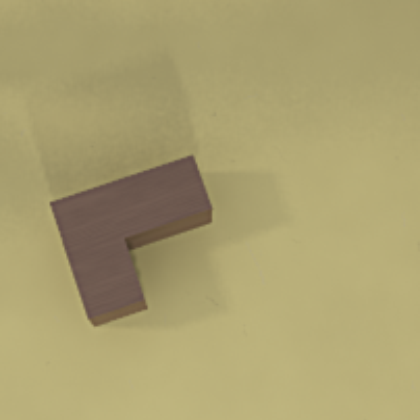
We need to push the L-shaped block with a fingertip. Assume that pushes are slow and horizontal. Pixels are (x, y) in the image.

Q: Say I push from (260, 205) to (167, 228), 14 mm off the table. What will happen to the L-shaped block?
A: It slides along with almost no turn.
